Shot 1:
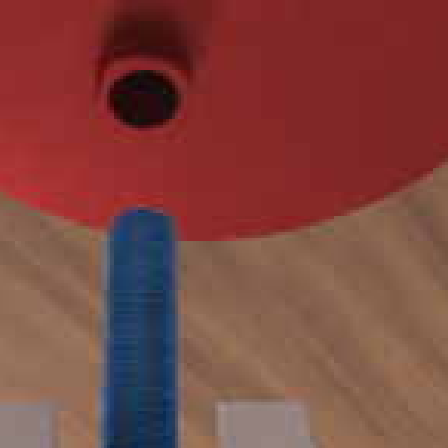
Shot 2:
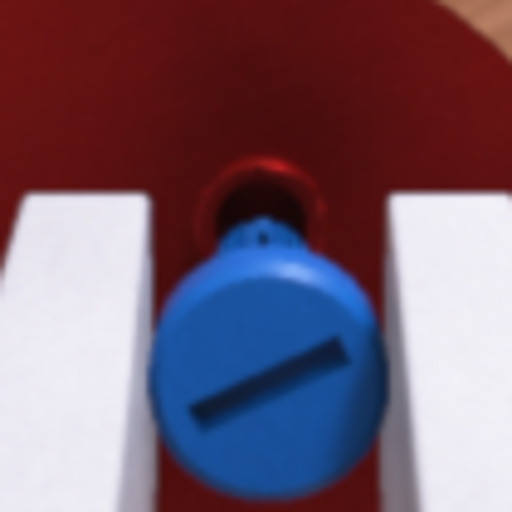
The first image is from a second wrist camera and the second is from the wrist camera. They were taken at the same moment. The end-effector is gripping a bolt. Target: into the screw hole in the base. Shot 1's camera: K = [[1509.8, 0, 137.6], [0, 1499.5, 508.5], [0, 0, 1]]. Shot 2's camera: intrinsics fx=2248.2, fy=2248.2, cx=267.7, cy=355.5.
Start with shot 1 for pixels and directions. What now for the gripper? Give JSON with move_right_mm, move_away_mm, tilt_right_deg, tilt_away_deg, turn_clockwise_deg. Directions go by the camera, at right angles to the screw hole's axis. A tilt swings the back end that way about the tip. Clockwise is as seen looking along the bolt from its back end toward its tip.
{"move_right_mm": 0.3, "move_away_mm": -0.1, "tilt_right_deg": 1, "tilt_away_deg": 0, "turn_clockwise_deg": 0}
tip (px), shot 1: [141, 232]
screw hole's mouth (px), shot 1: [143, 99]
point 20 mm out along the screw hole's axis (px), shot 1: [144, 208]
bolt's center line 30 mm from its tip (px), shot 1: [139, 436]
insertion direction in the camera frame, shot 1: [0.00, -0.79, 0.62]
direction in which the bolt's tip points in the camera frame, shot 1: [0.01, -0.79, 0.61]
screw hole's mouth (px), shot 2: [260, 227]
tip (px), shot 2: [262, 268]
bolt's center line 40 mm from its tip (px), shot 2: [268, 367]
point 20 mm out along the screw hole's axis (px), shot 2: [259, 261]
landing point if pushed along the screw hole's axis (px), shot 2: [263, 226]
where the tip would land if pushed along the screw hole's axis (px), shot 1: [141, 100]
